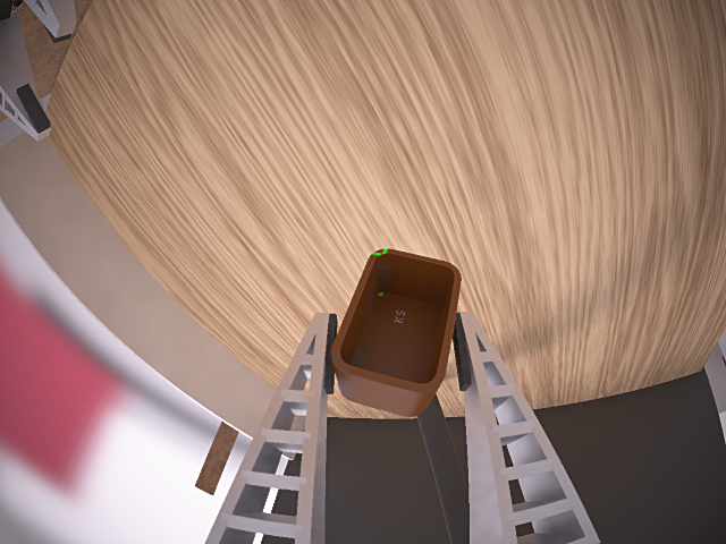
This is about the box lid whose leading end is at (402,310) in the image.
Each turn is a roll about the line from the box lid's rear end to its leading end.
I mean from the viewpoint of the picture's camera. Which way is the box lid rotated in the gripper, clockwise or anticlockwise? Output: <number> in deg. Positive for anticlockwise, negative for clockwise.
-17
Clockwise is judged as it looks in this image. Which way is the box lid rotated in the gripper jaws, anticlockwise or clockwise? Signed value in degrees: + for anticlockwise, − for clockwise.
-17
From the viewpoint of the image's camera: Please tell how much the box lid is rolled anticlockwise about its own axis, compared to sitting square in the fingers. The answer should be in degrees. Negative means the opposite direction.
-17
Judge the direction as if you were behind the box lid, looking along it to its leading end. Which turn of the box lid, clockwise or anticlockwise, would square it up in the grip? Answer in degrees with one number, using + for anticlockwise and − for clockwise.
-17
